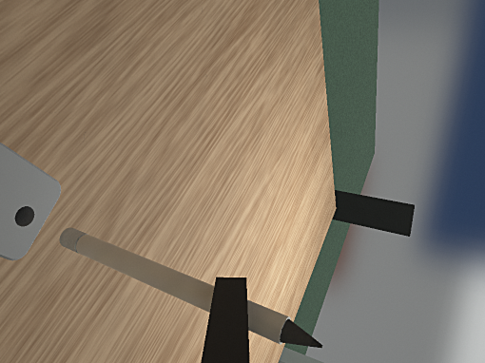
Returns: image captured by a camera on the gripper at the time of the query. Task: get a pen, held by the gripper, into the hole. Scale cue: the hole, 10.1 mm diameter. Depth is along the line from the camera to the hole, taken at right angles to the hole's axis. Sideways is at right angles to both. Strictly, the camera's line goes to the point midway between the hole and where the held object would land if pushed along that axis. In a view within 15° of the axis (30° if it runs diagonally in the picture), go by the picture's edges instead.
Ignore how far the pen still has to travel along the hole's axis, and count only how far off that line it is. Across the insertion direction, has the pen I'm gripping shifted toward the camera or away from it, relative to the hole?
It has shifted away from the camera.
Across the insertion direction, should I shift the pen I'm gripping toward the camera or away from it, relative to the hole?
I should shift it toward the camera.
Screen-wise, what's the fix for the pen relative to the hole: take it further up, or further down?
Take it further up on the screen.
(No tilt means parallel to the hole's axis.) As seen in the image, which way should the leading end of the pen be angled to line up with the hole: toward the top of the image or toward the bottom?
bottom
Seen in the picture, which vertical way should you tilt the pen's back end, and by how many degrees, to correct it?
Up, 3°
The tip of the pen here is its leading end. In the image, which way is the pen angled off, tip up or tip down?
Tip up
